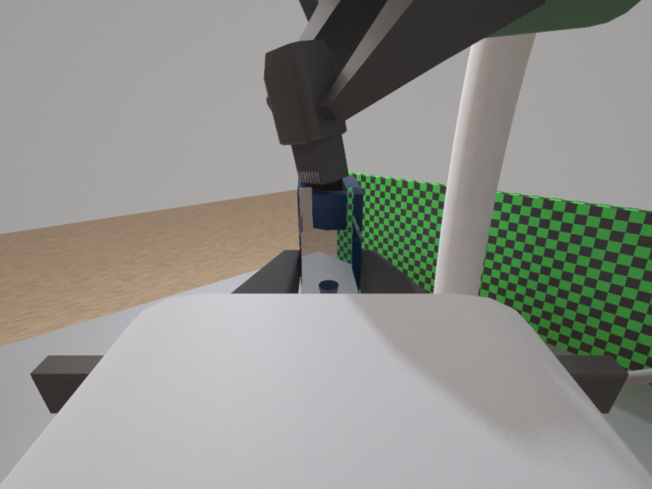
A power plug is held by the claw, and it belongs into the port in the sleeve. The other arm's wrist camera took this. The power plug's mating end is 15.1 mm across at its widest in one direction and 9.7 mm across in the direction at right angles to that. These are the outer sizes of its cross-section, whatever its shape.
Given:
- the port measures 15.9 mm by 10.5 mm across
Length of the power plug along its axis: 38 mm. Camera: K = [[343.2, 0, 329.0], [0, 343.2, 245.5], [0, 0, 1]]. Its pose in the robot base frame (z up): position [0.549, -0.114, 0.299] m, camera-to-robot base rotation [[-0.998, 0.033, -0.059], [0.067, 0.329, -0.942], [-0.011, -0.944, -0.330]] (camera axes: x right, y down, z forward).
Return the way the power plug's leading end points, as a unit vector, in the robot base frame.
[-0.19, -0.07, -0.98]

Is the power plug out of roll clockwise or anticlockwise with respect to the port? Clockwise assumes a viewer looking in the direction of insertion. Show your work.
Across its leading end, its midline runs from [310, 184] to [332, 175]
Matched to the port, that would run from [306, 183] to [336, 176]
So it's rolled about 40° anticlockwise
Answer: Anticlockwise

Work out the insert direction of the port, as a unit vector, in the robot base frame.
[0.00, -0.09, -1.00]

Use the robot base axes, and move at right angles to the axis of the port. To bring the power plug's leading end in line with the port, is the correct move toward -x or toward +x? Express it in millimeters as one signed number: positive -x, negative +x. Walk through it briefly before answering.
Move to the right ≈ 2.0 mm, along [-1.00, 0.05, -0.01]
Move further from the camera ≈ 0.1 mm, along [-0.05, -0.99, 0.09]
x: 2.0 × -1.0 + 0.1 × -0.05 = -2.0 mm
Answer: 2.0

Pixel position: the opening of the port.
[328, 184]

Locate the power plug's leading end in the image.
[321, 179]

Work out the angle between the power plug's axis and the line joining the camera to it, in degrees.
77

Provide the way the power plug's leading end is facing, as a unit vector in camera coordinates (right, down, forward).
[0.19, 0.90, 0.40]

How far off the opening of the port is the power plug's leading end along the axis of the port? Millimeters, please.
1.5 mm

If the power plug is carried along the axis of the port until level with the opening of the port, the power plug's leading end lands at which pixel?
[321, 184]

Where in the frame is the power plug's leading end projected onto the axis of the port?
[328, 179]

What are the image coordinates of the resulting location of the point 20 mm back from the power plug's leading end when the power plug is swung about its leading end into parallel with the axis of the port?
[321, 112]
